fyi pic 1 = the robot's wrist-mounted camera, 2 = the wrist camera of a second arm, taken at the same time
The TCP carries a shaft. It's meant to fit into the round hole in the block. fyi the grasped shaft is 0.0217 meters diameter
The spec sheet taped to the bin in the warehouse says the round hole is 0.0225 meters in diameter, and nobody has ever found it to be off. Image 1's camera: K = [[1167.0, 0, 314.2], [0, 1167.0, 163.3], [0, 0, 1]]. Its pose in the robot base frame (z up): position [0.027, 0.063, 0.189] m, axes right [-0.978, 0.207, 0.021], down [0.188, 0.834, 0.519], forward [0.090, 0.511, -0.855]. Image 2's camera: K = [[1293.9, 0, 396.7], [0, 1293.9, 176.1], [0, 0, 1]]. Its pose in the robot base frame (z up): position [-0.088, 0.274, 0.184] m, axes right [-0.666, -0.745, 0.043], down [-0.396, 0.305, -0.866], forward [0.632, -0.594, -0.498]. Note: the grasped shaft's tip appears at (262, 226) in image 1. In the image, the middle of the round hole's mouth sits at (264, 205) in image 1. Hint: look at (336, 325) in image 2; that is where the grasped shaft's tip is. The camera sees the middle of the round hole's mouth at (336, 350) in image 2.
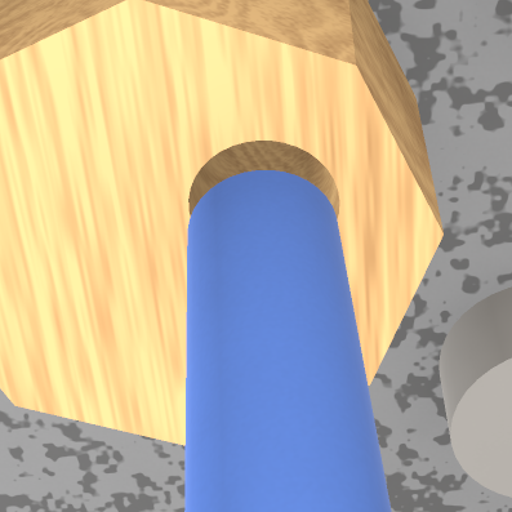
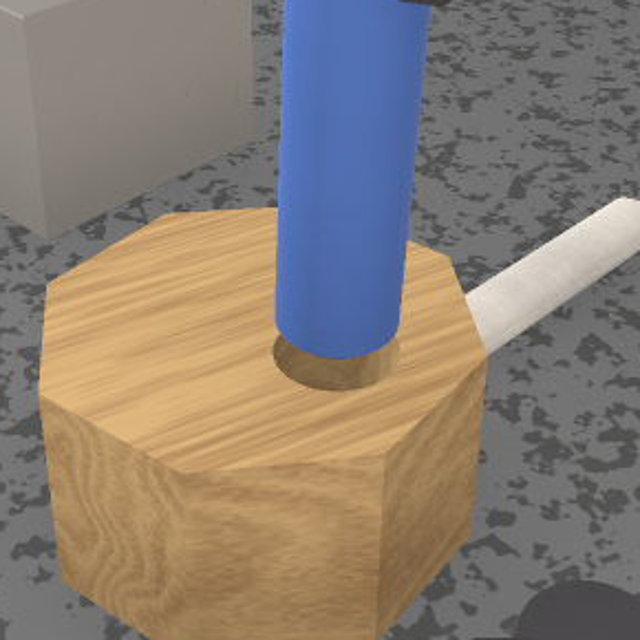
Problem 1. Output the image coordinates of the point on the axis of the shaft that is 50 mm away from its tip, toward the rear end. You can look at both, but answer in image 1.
(285, 485)

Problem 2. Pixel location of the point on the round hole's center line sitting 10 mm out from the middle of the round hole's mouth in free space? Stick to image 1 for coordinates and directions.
(263, 244)

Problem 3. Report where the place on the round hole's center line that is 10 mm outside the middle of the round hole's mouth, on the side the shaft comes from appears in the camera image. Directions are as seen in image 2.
(337, 304)

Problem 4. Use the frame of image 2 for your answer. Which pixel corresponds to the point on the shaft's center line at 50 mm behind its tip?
(353, 73)

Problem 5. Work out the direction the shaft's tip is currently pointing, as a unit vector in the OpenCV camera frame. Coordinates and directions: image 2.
[-0.08, 0.83, 0.55]

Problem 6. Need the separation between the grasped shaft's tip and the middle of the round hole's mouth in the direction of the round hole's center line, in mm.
5 mm

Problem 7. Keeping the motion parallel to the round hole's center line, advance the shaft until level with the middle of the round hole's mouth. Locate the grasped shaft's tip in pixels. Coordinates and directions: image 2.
(336, 350)

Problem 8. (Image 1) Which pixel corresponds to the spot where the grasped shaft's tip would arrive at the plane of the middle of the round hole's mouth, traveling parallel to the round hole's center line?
(263, 206)

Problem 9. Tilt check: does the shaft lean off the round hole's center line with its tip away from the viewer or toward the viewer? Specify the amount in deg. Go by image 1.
away, 0.2°

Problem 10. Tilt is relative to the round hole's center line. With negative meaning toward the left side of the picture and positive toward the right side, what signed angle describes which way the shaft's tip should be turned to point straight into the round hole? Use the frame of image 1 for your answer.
+3.8°

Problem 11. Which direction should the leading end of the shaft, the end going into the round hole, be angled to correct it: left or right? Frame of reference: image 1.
right

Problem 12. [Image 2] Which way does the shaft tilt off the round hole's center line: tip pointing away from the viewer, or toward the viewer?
away

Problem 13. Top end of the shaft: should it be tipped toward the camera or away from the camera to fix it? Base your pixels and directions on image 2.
away
